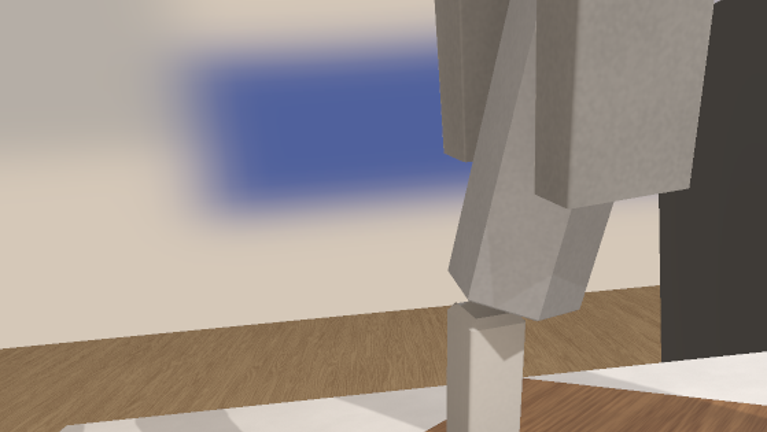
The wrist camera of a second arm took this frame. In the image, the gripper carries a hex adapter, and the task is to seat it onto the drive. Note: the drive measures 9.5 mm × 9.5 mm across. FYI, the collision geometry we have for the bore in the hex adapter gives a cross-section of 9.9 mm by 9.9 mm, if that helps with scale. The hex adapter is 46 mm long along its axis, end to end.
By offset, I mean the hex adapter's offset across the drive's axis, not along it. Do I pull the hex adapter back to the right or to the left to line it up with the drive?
left
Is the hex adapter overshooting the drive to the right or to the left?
right
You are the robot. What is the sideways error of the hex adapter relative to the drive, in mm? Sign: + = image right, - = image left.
+4.0 mm
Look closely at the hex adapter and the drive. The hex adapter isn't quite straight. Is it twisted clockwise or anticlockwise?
anticlockwise
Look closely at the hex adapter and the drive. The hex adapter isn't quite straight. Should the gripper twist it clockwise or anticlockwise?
clockwise
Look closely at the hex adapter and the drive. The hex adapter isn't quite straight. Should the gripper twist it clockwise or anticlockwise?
clockwise
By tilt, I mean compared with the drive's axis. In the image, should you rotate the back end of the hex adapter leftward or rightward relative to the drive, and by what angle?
Leftward, 12°
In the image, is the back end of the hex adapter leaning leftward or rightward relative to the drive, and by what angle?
Rightward, 12°
